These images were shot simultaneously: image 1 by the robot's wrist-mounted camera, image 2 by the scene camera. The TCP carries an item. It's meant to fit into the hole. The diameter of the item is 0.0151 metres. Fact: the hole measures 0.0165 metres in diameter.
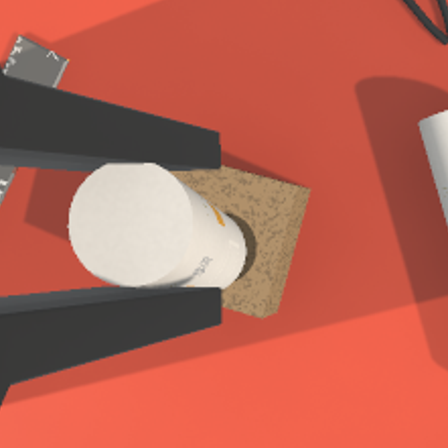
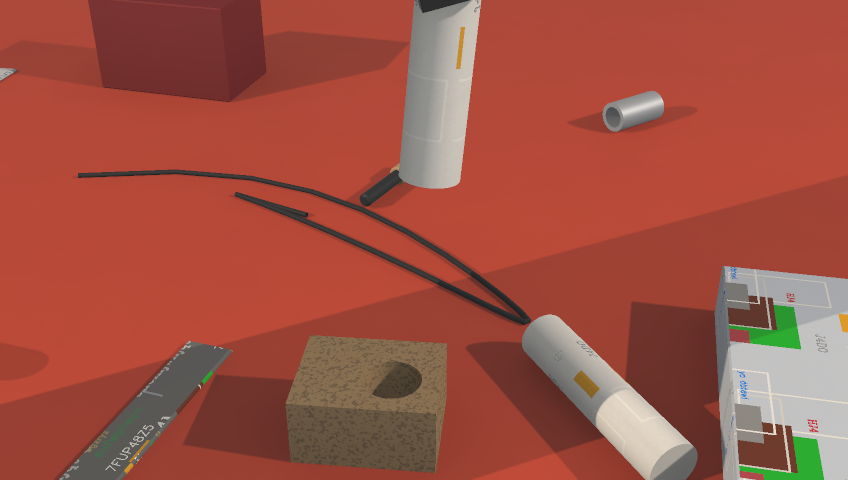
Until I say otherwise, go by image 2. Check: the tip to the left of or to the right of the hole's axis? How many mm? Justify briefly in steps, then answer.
Tip at [429, 177], hole at [391, 379]
Gap along the axis ≈ 60.2 mm
Pushed straight in, it lands at [429, 374]
Its miss has a component of 37.9 px to the right
Scale that way ≈ 3.66 px/mm
Offset = 37.9 / 3.66 = 10.4 mm
Final answer: Right, 10.4 mm
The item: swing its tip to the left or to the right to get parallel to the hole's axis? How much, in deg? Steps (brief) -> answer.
Tip at [429, 177]
30 mm back along its center line: [441, 56]
If it were straight, that would be at [429, 59]
The difference has a component of 13.0 px to the right
At about 4.32 px/mm, that's 13.0 / 4.32 = 3.0 mm
Its rear end leans asin(3.0 / 30) = 6° that way, so its tip points to the left
Final answer: Right, 6°
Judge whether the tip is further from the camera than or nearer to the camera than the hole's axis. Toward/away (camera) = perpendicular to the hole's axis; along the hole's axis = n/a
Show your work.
Image 2: tip at [429, 177], hole at [391, 379]
Image 1: tip at [203, 251], hole at [222, 247]
Let g be the gap along the axis, d the offset away from image 2's camera, and s the offset to the right in image 2
s ≈ 10.4 mm
In image 2 it looks 48.8 mm out along the axis: 0.79 g + 0.61 d - 0.01 s = 48.8
In image 1 it looks 0.3 mm across the axis (down is positive): -0.98 d + 0.22 s = 0.3
Solving: g = 60.3 mm, d = 2.0 mm
Final answer: Further
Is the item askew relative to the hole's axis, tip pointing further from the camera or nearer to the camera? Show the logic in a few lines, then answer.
If it were straight, the item would be seen about 64° from end-on
It's seen about 69° from end-on
Its rear end leans 69 - 64 = 5° further from the camera, so its tip points nearer to the camera
Final answer: Nearer
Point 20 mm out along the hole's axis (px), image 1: [201, 249]
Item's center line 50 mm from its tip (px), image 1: [153, 232]
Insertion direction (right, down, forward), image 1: [0.25, -0.04, 0.97]
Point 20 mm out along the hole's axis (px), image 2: [390, 318]
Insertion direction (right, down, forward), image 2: [0.00, 0.87, 0.50]
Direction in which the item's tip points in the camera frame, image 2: [-0.09, 0.91, 0.41]
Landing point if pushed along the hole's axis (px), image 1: [266, 245]
